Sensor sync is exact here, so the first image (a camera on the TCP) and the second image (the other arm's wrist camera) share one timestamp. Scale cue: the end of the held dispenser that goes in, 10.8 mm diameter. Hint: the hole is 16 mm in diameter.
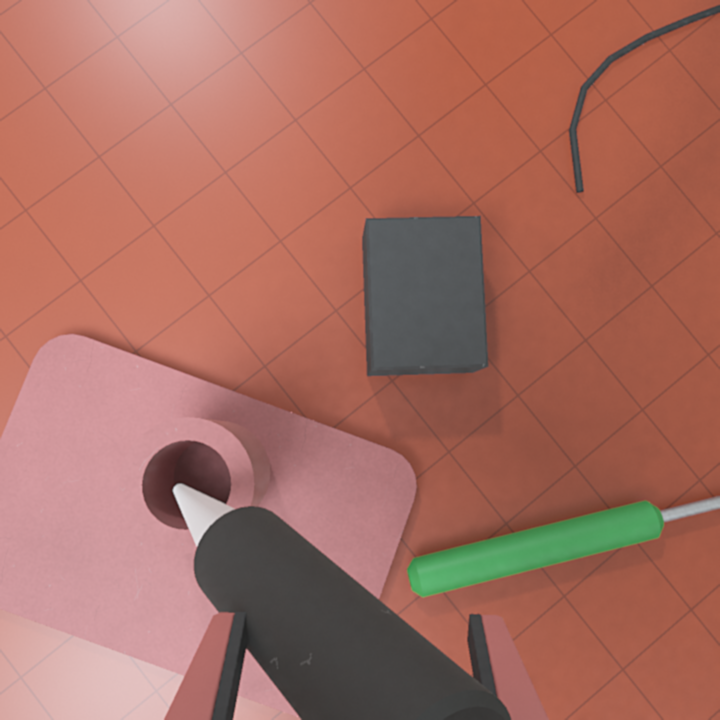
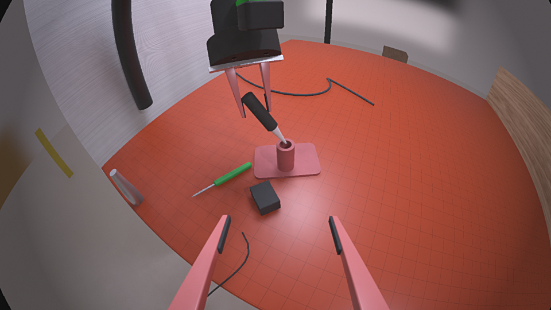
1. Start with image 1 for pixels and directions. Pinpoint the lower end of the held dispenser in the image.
(179, 489)
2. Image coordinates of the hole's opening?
(186, 484)
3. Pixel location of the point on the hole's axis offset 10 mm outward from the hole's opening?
(176, 488)
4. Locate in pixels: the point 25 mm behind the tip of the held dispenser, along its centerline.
(229, 541)
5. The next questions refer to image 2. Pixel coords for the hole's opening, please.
(285, 144)
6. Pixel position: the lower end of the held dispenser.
(286, 143)
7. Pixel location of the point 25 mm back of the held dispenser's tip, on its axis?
(275, 130)
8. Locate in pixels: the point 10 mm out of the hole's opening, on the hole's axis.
(285, 138)
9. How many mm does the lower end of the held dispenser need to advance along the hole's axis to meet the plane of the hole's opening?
1 mm
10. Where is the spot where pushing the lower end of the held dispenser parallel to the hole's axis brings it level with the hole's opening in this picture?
(286, 143)
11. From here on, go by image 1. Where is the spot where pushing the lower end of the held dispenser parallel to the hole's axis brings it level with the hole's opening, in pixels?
(180, 489)
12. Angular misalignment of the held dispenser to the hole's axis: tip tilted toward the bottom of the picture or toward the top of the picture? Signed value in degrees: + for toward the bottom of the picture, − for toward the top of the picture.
-14.4
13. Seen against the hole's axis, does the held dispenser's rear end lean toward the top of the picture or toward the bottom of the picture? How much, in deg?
14.4° down
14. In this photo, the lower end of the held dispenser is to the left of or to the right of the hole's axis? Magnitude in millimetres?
1 mm left
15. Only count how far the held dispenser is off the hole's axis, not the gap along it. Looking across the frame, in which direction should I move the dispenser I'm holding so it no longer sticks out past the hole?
To the right.
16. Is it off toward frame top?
No
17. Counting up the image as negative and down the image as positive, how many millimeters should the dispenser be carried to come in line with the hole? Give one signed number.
-1 mm
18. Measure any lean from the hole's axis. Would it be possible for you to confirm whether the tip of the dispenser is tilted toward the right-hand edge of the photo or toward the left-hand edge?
It is tilted toward the left-hand edge.
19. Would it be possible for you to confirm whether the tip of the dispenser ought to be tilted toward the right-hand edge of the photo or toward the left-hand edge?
It ought to be tilted toward the right-hand edge.
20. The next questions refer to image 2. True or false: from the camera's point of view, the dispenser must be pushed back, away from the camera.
False
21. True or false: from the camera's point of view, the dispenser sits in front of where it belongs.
False
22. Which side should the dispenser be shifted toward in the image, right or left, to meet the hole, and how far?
Left, 1 mm
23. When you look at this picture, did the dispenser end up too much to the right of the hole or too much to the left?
right
